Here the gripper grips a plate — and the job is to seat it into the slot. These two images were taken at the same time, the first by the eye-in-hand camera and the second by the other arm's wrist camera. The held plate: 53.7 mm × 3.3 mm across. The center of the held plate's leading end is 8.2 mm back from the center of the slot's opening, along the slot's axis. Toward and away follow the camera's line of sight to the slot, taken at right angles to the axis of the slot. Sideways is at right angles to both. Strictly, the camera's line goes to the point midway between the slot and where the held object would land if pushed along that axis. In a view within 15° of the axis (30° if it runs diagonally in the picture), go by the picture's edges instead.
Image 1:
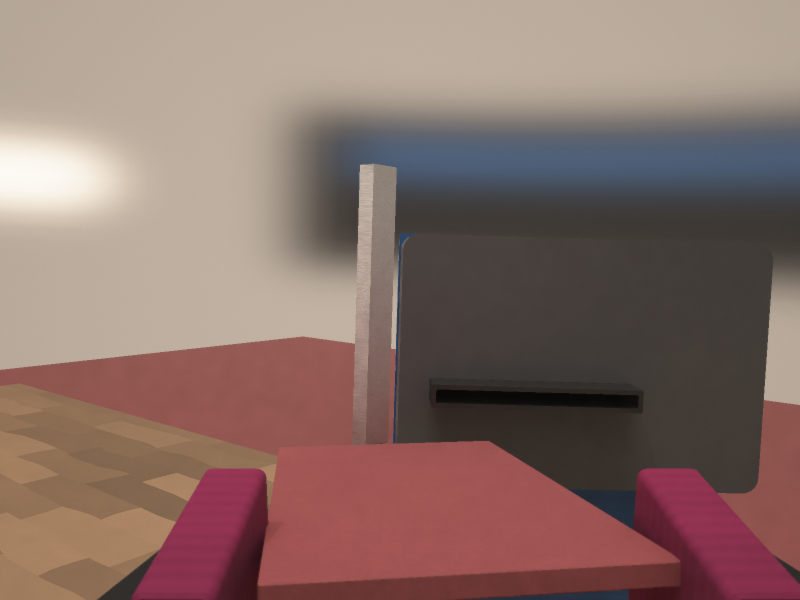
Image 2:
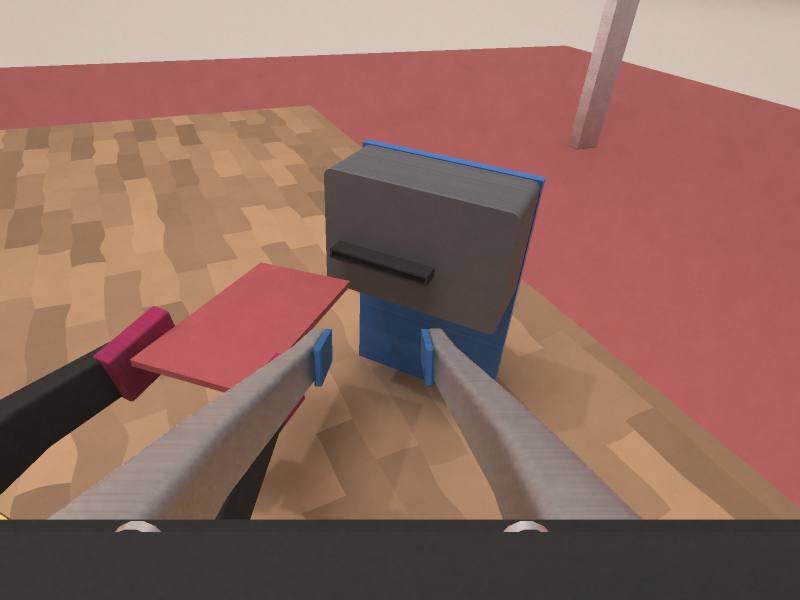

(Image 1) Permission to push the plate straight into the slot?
Not yet. Swing the plate's back end 7° to the left and 6° toward the bottom of the picture, pivoting on its tip. Move the plate 40 mm to the right and 11 mm toward the top of the picture. Then slide it straight in.
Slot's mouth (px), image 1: (537,399)
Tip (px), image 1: (385,450)
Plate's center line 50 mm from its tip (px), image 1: (416,495)
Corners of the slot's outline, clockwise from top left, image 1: (436,389), (639,395), (638,408), (435,402)
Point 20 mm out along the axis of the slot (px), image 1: (554,416)
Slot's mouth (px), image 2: (376,267)
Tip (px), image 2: (304,274)
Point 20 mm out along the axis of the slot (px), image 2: (358,286)
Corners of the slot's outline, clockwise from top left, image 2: (332,250), (424,278), (424,284), (332,256)
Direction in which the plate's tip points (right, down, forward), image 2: [0.31, -0.46, 0.83]
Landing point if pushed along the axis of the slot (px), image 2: (312,267)
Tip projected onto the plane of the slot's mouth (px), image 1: (386,441)
